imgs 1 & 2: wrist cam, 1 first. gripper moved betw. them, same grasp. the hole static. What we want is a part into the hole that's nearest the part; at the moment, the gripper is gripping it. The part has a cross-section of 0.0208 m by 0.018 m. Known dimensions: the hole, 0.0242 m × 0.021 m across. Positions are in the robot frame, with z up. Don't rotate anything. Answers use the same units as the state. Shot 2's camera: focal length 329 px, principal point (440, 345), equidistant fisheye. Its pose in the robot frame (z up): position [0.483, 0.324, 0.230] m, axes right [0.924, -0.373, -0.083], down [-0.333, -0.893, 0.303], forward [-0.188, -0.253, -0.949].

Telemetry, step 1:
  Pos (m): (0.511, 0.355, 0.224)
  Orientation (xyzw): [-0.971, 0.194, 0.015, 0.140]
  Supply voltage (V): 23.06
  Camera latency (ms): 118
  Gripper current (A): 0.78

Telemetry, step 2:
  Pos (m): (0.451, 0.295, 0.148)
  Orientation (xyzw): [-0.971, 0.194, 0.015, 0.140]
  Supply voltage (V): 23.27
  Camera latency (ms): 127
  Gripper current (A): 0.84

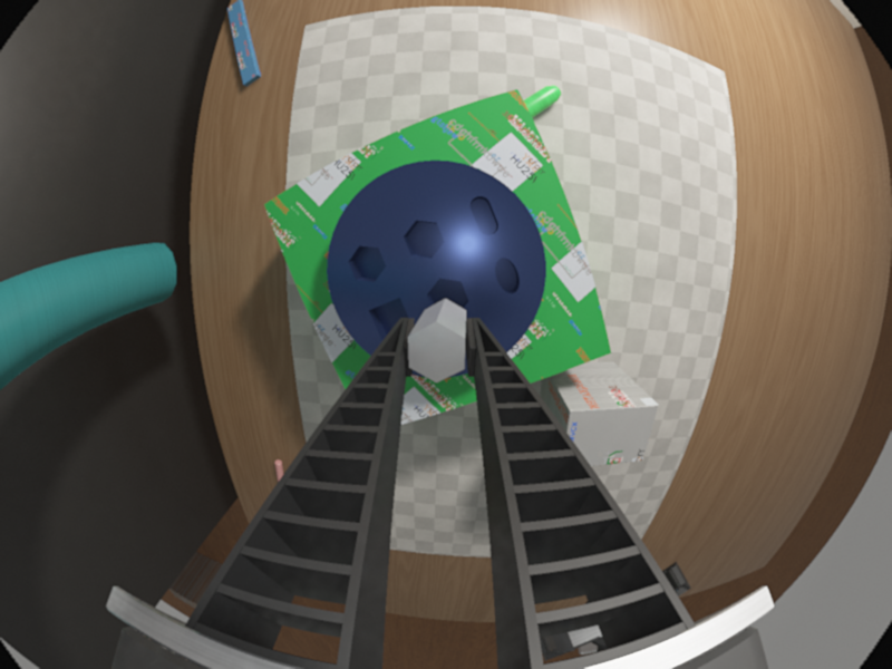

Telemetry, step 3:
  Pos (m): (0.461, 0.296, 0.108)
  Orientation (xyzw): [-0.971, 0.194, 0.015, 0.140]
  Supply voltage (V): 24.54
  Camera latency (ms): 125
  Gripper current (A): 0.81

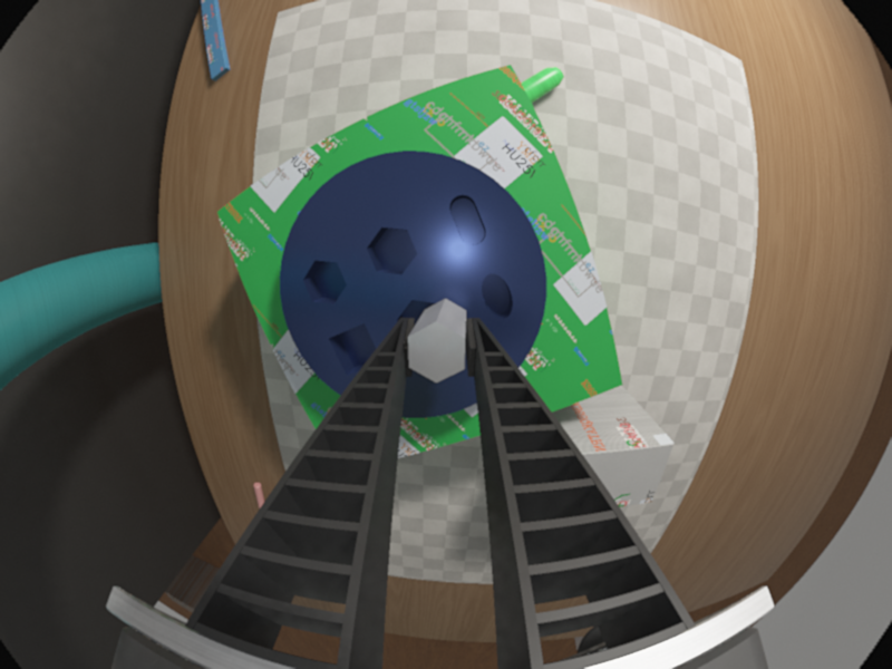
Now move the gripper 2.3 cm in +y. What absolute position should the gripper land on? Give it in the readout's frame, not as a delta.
(0.461, 0.319, 0.108)
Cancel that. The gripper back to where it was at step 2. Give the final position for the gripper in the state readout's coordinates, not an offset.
(0.451, 0.295, 0.148)
